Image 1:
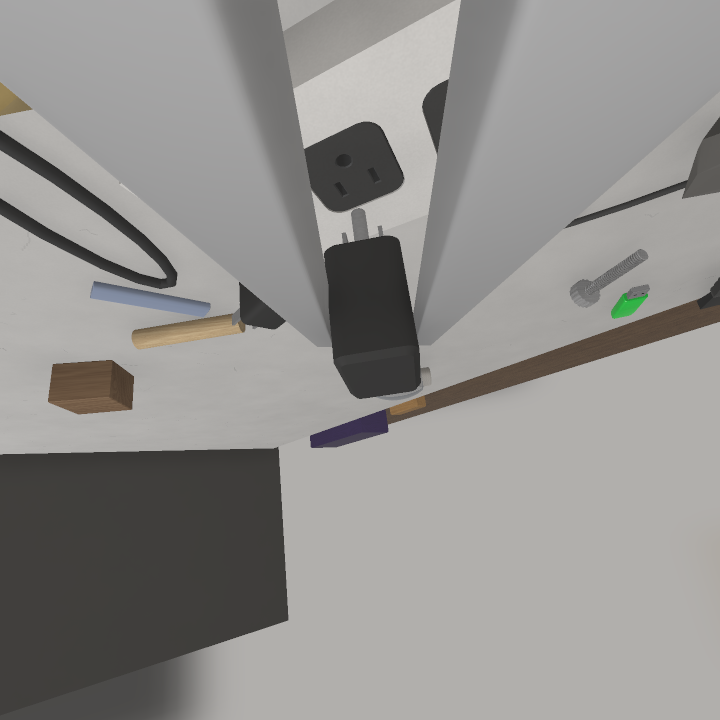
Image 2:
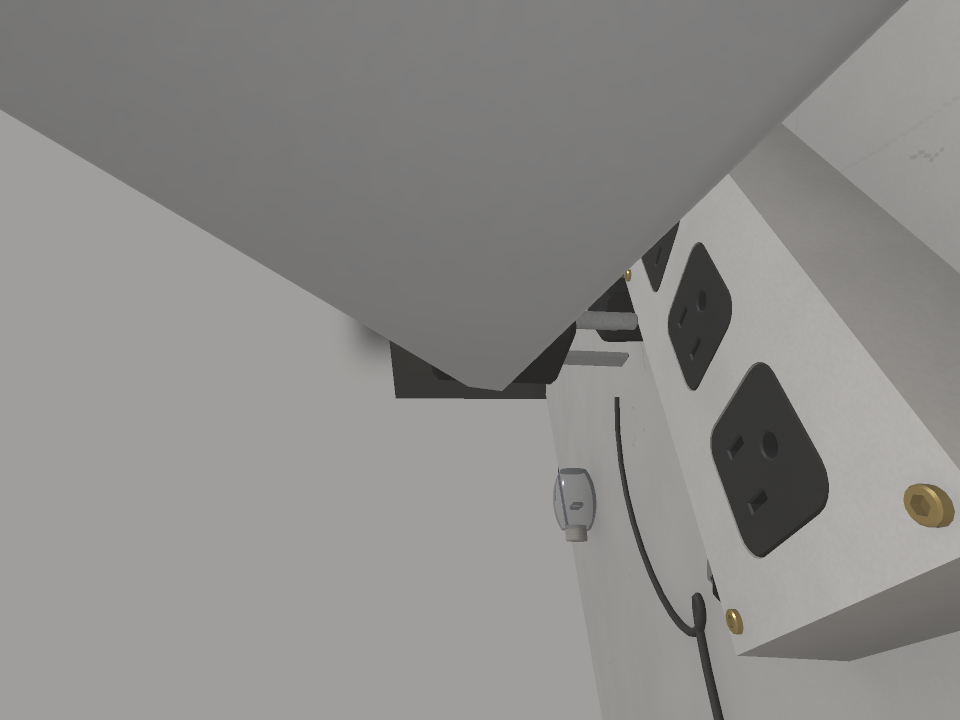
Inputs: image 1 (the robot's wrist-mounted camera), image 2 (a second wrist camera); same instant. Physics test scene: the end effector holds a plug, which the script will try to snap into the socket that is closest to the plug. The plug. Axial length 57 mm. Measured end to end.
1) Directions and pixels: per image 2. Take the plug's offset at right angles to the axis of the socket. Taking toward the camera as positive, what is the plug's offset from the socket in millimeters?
-5.9 mm

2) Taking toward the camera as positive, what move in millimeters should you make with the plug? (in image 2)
5.9 mm

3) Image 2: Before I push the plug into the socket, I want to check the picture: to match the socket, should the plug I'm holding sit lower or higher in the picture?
higher

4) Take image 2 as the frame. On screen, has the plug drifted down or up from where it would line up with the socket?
Down

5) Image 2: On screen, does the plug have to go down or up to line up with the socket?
Up

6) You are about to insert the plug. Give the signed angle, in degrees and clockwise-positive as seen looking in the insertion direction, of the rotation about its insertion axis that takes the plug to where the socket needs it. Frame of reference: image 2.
-16°

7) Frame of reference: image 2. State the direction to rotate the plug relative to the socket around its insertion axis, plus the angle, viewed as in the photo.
counterclockwise, 16°

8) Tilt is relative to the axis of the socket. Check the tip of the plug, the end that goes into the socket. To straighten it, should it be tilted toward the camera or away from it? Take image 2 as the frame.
Toward the camera

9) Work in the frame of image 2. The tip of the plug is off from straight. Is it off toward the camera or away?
away

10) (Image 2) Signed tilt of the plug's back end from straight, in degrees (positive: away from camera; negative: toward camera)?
-4°

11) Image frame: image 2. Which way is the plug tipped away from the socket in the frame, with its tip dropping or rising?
dropping

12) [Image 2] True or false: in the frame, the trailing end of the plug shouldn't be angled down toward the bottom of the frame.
False

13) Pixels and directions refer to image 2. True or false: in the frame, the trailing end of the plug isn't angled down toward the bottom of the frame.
True
